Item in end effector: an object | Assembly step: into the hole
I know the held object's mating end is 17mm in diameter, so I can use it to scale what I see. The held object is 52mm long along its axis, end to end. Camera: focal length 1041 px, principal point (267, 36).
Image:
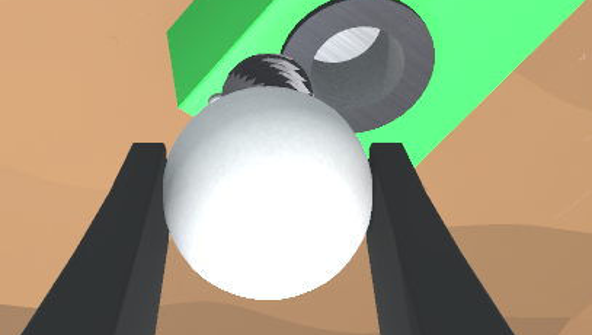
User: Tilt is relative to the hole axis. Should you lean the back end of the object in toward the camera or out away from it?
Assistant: away
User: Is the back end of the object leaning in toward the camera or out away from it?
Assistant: toward
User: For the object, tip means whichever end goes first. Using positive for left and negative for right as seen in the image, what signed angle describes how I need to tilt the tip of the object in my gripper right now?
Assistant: 5.4°
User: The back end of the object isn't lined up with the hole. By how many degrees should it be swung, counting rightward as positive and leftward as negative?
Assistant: +5.4°
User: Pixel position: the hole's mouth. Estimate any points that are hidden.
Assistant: (357, 68)
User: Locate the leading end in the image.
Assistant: (267, 93)
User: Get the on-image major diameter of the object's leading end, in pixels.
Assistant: 84
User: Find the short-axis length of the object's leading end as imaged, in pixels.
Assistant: 77
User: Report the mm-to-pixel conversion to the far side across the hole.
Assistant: 4.3
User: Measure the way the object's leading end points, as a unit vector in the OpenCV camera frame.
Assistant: [0.00, -0.35, 0.94]
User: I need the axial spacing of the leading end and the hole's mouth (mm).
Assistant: 5.5
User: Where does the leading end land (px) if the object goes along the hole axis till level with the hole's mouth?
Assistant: (263, 77)
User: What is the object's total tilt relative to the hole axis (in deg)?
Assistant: 13.5
